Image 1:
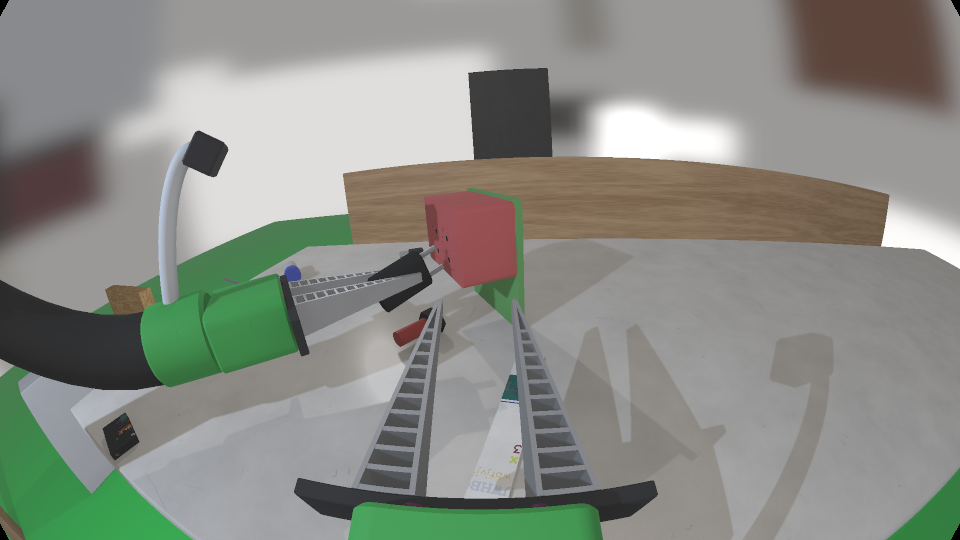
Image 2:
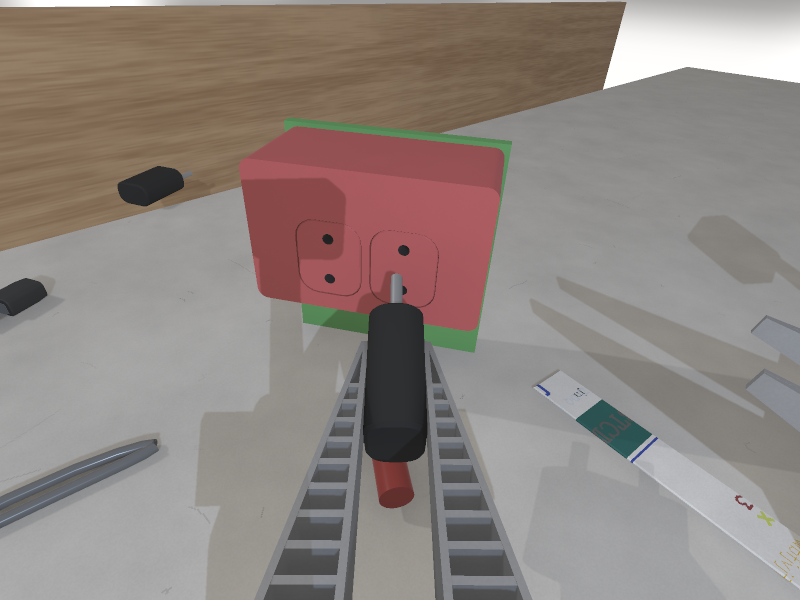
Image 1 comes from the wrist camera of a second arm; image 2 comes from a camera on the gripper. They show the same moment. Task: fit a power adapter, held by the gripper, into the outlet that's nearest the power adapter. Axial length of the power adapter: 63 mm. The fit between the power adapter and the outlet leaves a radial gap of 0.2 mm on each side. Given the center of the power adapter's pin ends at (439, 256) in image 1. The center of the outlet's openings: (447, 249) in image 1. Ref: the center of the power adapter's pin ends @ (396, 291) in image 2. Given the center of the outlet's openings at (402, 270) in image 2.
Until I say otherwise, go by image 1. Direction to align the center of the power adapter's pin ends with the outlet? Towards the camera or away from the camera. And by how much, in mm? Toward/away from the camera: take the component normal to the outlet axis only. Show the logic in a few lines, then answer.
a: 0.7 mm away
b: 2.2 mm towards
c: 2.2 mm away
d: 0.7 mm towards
Image 1: tip at (439, 256), outlet at (447, 249)
Image 2: tip at (396, 291), outlet at (402, 270)
Let g be the gap along the axis, d the offset away from image 1's camera, and s the offset downward in image 1
s ≈ 4.7 mm
In image 1 it looks 8.5 mm out along the axis: 0.96 g + 0.28 d = 8.5
In image 2 it looks 0.9 mm across the axis (right is positive): -0.82 d + 0.57 s = 0.9
Solving: g = 8.2 mm, d = 2.2 mm
Final answer: b
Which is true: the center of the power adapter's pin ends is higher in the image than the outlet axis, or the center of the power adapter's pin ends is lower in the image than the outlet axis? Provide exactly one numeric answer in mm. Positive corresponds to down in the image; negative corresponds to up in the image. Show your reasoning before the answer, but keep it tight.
Tip at (439, 256), outlet at (447, 249)
Gap along the axis ≈ 8.2 mm
Pushed straight in, it lands at (448, 254)
Its miss has a component of 5.5 px down in the image
Scale that way ≈ 1.16 px/mm
Offset = 5.5 / 1.16 = 4.7 mm
Final answer: 4.7
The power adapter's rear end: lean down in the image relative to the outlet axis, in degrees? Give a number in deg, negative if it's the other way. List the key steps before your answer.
Tip at (439, 256)
20 mm back along its center line: (420, 268)
If it were straight, that would be at (416, 261)
The difference has a component of 8.1 px down in the image
At about 1.19 px/mm, that's 8.1 / 1.19 = 6.8 mm
Its rear end leans asin(6.8 / 20) = 20° that way, so its tip points up in the image
Final answer: 20
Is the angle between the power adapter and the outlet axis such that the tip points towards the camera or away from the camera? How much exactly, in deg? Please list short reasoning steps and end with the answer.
If it were straight, the power adapter would be seen about 76° from end-on
It's seen about 70° from end-on
Its rear end leans 76 - 70 = 6° towards the camera, so its tip points away from the camera
Final answer: Away, 6°
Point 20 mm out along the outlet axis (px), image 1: (425, 253)
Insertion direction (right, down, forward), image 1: [0.91, -0.20, 0.35]
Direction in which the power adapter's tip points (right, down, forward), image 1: [0.75, -0.52, 0.42]
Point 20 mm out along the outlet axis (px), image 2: (391, 297)
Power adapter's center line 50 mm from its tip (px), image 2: (395, 407)
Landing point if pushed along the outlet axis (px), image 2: (400, 281)
